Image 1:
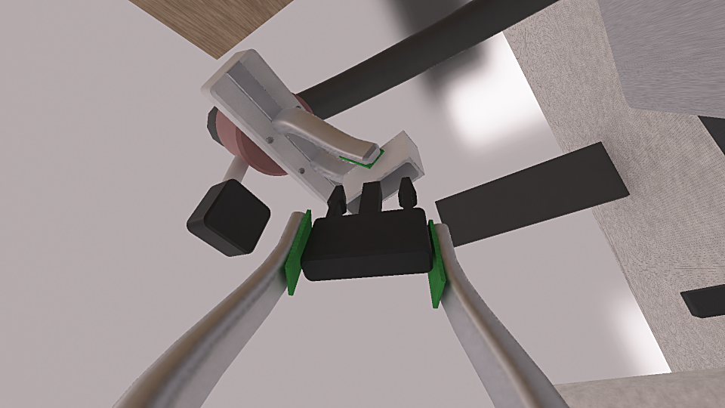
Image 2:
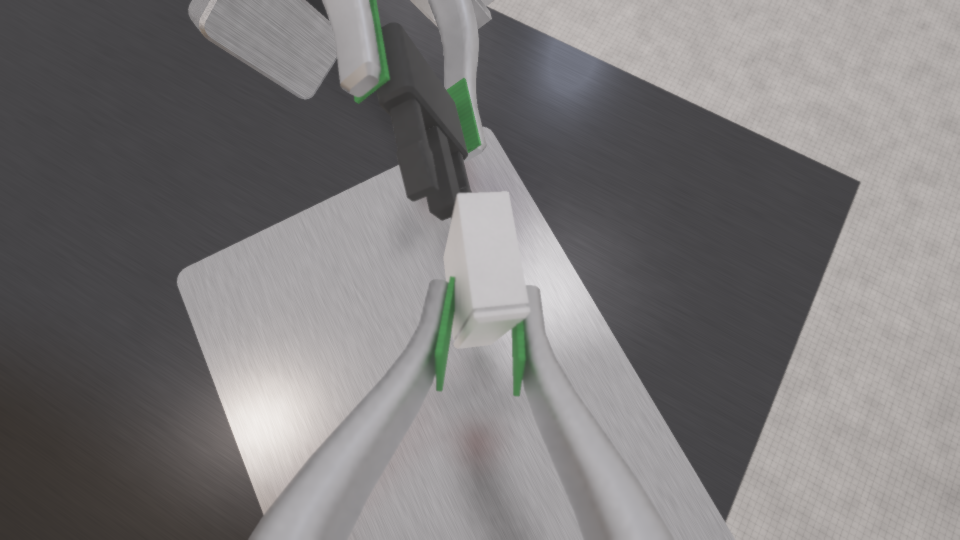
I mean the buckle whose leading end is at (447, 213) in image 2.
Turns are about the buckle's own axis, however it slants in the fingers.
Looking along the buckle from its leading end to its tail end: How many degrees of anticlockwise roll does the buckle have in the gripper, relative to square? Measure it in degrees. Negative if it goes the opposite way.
-13
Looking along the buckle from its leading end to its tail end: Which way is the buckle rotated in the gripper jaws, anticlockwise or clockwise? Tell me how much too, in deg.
clockwise, 13°
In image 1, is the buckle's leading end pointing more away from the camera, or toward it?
away
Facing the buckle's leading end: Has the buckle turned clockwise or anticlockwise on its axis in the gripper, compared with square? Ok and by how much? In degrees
clockwise, 13°
